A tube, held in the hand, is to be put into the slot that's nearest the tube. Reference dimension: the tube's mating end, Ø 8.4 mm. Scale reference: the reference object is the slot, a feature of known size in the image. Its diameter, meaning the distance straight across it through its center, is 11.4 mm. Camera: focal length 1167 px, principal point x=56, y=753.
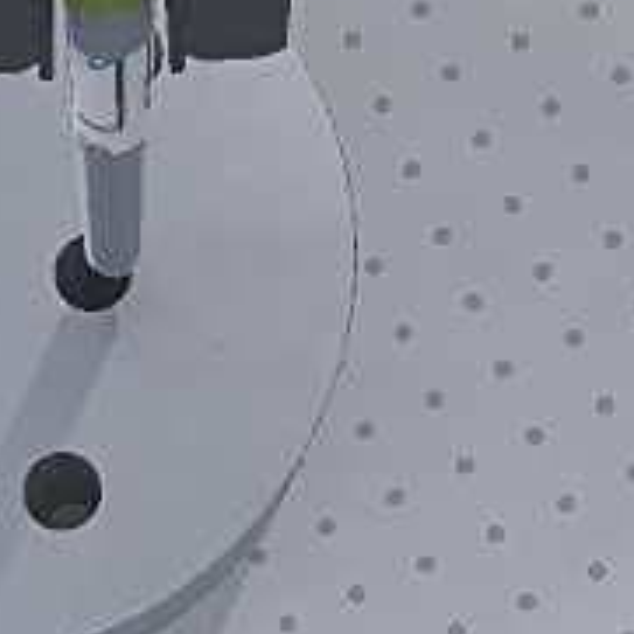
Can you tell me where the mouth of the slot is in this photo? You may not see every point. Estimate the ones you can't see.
x=93, y=272

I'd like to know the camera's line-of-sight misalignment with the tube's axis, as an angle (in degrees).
23°

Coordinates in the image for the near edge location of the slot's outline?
x=96, y=311

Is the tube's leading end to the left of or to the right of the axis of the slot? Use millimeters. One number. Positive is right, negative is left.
3

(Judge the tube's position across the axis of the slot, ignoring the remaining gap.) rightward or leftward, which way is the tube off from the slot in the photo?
rightward

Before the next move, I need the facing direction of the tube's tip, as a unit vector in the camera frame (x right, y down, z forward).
[0.06, 0.00, 1.00]

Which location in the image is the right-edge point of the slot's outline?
x=132, y=268

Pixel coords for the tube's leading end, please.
x=115, y=250

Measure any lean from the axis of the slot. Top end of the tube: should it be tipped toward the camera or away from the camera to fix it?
away

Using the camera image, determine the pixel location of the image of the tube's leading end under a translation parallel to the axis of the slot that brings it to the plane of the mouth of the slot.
x=116, y=271

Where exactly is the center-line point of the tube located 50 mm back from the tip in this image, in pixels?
x=110, y=22

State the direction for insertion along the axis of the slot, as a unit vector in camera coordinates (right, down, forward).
[0.07, 0.03, 1.00]
